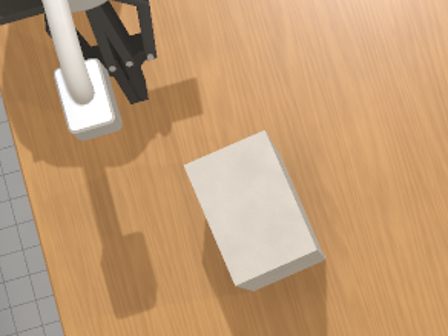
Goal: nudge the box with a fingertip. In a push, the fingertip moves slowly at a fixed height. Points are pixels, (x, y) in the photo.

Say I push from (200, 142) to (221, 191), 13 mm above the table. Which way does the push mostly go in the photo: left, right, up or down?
down

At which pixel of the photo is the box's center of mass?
(258, 215)

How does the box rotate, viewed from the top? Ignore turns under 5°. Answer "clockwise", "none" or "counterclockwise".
counterclockwise
